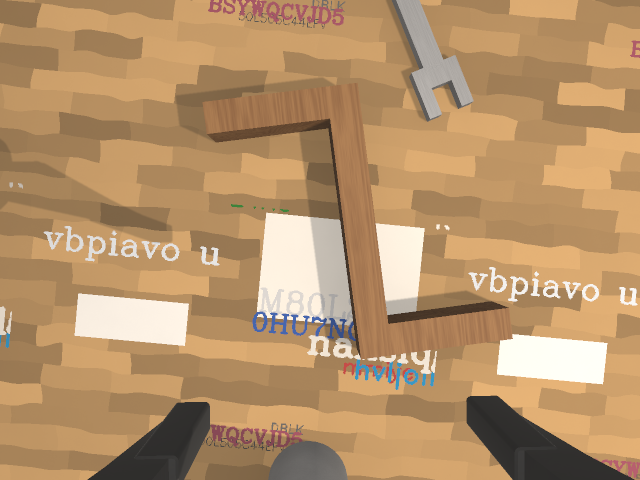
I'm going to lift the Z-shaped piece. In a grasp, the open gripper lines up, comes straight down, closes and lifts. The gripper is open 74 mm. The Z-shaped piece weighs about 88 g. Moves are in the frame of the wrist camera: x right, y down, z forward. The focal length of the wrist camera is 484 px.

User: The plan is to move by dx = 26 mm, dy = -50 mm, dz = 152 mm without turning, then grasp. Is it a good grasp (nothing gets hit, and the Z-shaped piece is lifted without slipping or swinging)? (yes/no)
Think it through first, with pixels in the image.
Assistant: Open fingertips: (310, 241) and (432, 240)
Their height above the table: 14 mm
Way in: clear.
The fingers overlap it by 13 mm from their tips.
Width at the pads: 18 mm
Once gripped, the pads press on it about 5° from head-on.
Weight: about 88 g
Center of mass: (357, 222), 11 mm horizontally from the middle of where it's gripped
The pads can hold that.
Answer: yes
